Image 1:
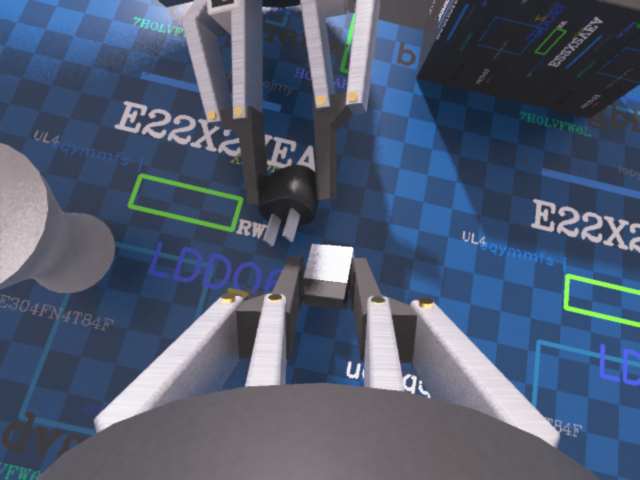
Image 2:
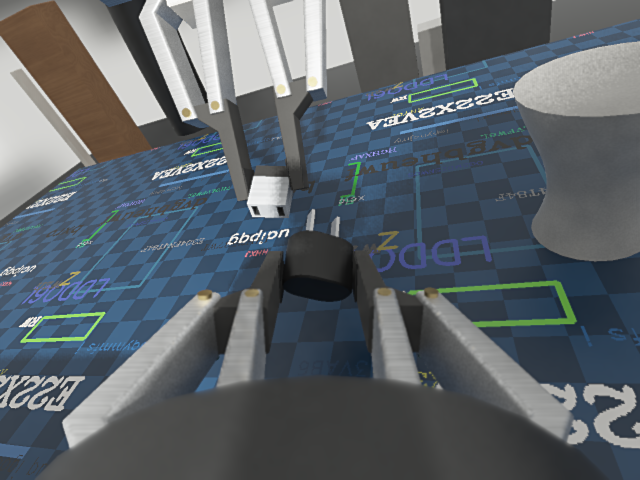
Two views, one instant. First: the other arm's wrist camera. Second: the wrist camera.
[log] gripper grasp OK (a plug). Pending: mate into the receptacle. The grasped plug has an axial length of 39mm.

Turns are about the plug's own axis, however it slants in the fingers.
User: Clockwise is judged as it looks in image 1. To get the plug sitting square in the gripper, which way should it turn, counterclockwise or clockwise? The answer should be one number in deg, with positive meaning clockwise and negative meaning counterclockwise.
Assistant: 22.0
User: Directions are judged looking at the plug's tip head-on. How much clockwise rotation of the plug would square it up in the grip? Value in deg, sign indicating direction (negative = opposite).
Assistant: 22.0
